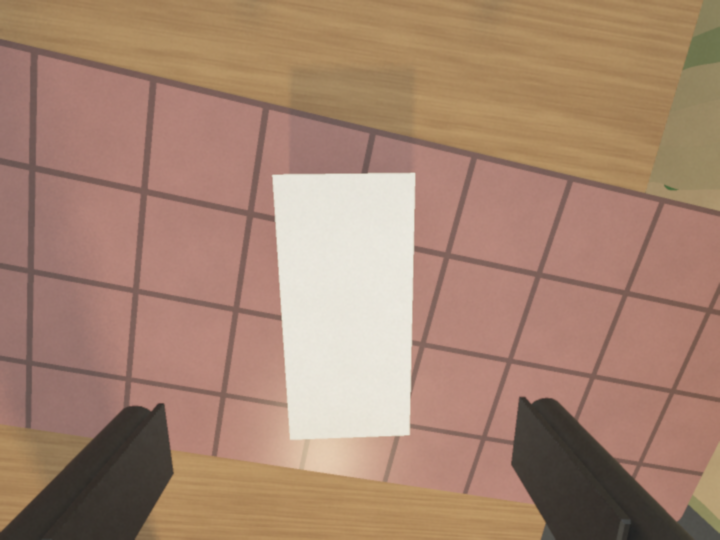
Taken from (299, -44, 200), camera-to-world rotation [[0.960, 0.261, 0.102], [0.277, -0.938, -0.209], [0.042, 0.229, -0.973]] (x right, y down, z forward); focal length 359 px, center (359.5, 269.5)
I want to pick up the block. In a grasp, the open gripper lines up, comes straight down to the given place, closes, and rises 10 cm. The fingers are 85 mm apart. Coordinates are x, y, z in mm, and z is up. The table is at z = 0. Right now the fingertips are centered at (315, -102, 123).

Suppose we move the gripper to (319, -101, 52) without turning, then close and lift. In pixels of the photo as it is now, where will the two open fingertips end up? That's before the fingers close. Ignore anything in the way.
(257, 325) and (450, 324)

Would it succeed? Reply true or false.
false
